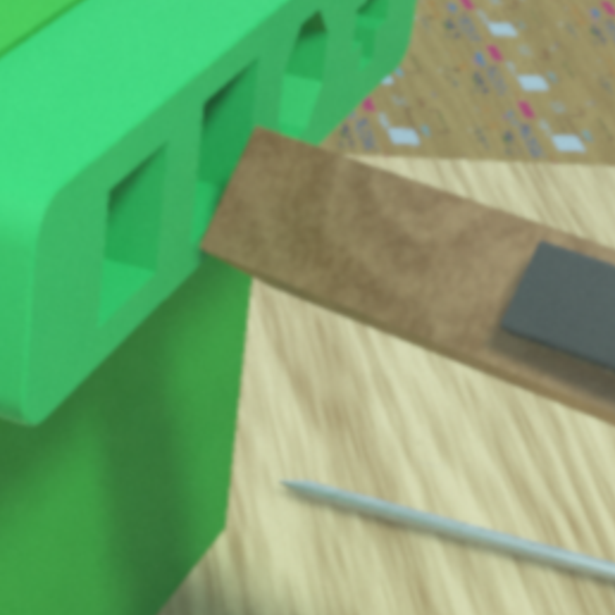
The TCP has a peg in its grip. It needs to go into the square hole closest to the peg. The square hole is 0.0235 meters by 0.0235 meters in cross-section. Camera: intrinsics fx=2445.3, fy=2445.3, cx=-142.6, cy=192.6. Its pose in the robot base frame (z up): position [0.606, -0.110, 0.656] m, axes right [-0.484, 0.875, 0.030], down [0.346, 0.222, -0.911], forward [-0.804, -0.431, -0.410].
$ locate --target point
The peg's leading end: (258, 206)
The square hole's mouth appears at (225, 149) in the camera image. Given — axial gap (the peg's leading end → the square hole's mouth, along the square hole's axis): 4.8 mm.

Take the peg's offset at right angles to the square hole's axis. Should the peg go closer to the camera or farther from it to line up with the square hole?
Closer
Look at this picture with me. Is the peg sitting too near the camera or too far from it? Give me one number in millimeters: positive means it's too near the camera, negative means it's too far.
-9 mm
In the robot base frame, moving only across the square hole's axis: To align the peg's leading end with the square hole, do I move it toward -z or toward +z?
+z
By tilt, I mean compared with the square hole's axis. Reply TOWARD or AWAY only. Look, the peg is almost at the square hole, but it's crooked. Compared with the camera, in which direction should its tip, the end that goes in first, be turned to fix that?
TOWARD
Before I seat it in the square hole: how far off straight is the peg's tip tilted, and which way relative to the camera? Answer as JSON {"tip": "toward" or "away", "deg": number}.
{"tip": "away", "deg": 21}
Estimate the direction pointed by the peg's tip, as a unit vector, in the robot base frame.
[-0.37, -0.93, -0.06]
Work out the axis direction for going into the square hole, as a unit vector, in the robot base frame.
[0.00, -1.00, 0.00]
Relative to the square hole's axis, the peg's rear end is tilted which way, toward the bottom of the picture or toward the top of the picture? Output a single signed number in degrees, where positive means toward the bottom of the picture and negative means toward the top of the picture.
6
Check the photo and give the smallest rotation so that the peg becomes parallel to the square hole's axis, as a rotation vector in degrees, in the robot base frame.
[-3, 0, 21]
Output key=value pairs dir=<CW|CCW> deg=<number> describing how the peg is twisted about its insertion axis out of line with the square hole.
dir=CW deg=35
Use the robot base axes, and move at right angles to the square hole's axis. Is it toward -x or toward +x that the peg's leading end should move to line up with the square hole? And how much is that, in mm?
+x, 5 mm
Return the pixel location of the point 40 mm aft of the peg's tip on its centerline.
(467, 284)
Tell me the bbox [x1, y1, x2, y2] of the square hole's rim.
[190, 54, 259, 245]
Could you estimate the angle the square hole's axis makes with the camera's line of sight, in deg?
73°
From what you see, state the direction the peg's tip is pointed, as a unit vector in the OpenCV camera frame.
[-0.64, -0.28, 0.72]
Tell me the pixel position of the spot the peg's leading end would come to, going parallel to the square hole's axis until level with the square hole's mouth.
(230, 199)
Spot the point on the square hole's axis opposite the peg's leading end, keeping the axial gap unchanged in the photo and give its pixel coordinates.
(254, 155)
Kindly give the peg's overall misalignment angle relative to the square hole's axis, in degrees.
22°
